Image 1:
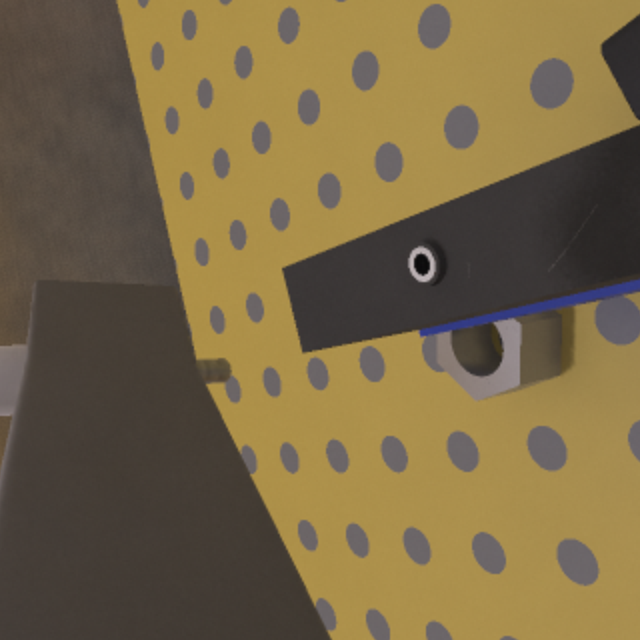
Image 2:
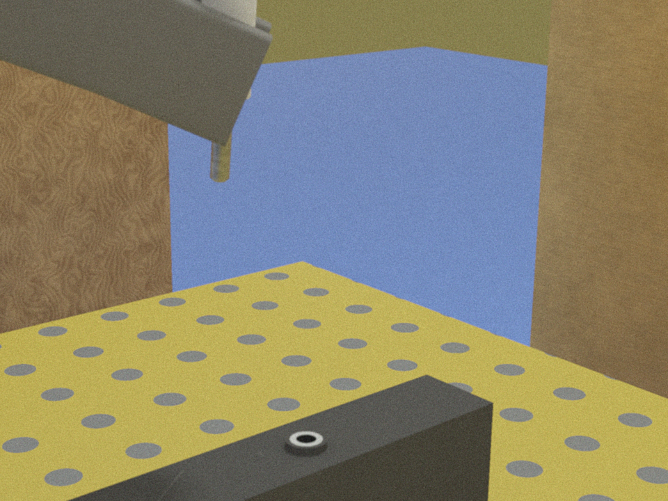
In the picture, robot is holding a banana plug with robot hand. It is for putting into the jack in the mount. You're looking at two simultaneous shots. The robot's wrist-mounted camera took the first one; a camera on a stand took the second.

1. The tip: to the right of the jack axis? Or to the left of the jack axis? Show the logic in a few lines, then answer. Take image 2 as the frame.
Tip at (219, 180), jack at (306, 439)
Gap along the axis ≈ 56.2 mm
Pushed straight in, it lands at (223, 434)
Its miss has a component of 82.8 px to the left
Scale that way ≈ 4.67 px/mm
Offset = 82.8 / 4.67 = 17.7 mm
Answer: left
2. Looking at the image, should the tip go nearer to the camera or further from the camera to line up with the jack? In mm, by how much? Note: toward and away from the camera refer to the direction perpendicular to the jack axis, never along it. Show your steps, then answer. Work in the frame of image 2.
Image 2: tip at (219, 180), jack at (306, 439)
Image 1: tip at (227, 370), jack at (422, 264)
Let g be the gap along the axis, d the offset away from image 2's camera, and s the offset to the right in image 2
s ≈ -17.7 mm
In image 2 it looks 51.6 mm out along the axis: 0.9 g + 0.44 d + 0.02 s = 51.6
In image 1 it looks 11.8 mm across the axis (down is positive): 0.85 d - 0.52 s = 11.8
Solving: g = 56.2 mm, d = 3.1 mm
Answer: nearer, 3.1 mm
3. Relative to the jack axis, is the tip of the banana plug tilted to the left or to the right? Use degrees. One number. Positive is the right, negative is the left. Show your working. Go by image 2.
Tip at (219, 180)
30 mm back along its center line: (227, 33)
If it were straight, that would be at (217, 30)
The difference has a component of 10.8 px to the right
At about 5.19 px/mm, that's 10.8 / 5.19 = 2.1 mm
Its rear end leans asin(2.1 / 30) = 4° that way, so its tip points to the left
Answer: -4
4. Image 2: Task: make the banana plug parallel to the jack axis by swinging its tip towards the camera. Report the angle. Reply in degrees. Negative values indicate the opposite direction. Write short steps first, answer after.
If it were straight, the banana plug would be seen about 76° from end-on
It's seen about 70° from end-on
Its rear end leans 76 - 70 = 6° nearer to the camera, so its tip points further from the camera
Answer: 6
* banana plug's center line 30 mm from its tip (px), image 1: (55, 378)
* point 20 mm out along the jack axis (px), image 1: (340, 278)
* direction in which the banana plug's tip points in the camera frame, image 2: [-0.09, 0.92, 0.39]
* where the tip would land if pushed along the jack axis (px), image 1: (486, 318)
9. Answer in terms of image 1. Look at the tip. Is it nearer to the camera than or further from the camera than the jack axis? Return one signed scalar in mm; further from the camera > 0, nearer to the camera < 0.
-13.0
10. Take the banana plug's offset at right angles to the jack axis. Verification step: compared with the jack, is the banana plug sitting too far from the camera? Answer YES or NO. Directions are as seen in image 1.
NO
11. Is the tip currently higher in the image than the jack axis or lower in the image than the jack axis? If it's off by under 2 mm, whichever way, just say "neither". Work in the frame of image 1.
lower
